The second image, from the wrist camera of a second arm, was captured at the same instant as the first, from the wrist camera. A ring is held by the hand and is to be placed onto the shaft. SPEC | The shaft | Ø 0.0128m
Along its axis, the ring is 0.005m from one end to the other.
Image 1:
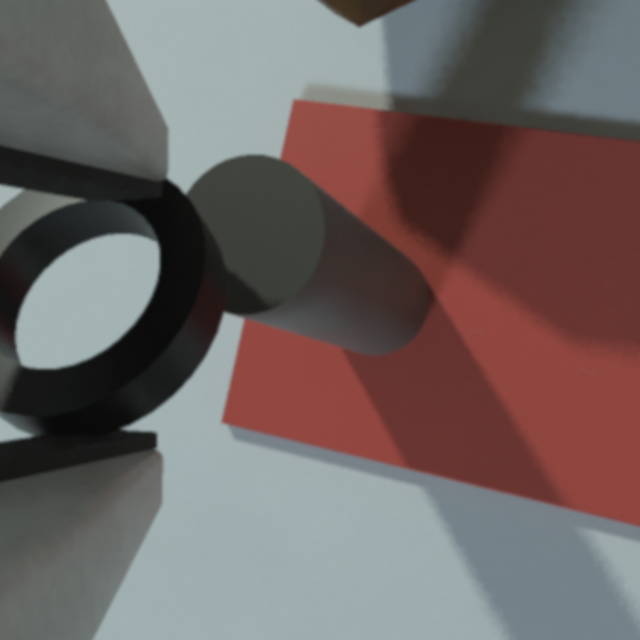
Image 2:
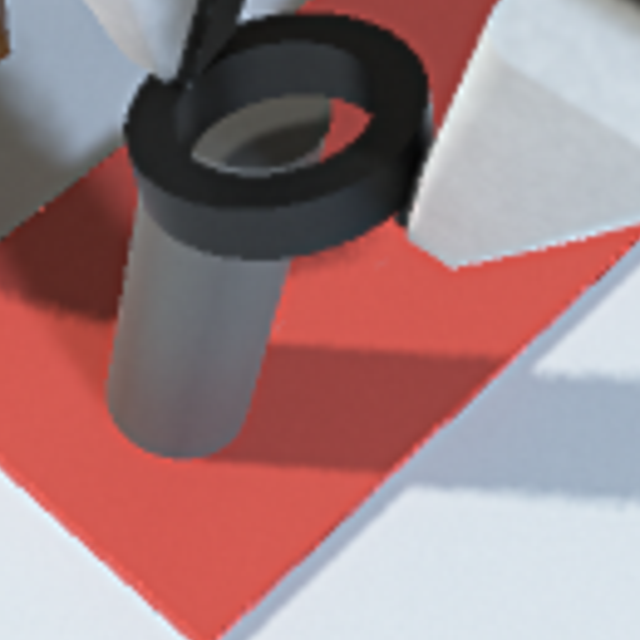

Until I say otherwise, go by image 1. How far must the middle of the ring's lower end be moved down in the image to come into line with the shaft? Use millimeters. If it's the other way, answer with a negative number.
-9.2

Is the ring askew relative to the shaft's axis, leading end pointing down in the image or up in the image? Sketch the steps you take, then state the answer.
Leading end at (99, 311)
10 mm back along its center line: (31, 239)
If it were straight, that would be at (19, 293)
The difference has a component of 54.1 px up in the image
At about 15.78 px/mm, that's 54.1 / 15.78 = 3.4 mm
Its tail end leans asin(3.4 / 10) = 20° that way, so its leading end points down in the image
=> down

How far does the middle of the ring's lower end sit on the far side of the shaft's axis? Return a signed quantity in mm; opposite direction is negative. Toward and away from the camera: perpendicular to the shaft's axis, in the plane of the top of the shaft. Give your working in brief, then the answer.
Image 1: leading end at (99, 311), shaft at (246, 233)
Image 2: leading end at (284, 159), shaft at (245, 99)
Let g be the gap along the axis, d the offset away from image 1's camera, and s the offset downward in image 1
s ≈ 9.2 mm
In image 1 it looks 6.9 mm out along the axis: 0.41 g + 0.9 d - 0.13 s = 6.9
In image 2 it looks -3.3 mm out along the axis: 0.65 g - 0.59 d - 0.48 s = -3.3
Solving: g = 7.0 mm, d = 5.8 mm
=> 5.8

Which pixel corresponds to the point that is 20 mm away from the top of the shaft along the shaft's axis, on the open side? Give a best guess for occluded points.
(122, 168)

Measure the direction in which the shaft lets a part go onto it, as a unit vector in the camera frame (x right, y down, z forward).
[0.30, 0.18, 0.94]

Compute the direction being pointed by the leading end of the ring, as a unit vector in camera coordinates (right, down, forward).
[0.26, 0.52, 0.81]

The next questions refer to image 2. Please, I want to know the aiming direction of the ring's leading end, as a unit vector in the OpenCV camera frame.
[0.25, 0.70, 0.67]

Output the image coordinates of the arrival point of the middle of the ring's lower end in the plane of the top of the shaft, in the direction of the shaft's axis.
(268, 221)

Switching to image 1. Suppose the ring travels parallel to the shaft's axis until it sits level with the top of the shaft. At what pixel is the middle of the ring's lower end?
(143, 321)
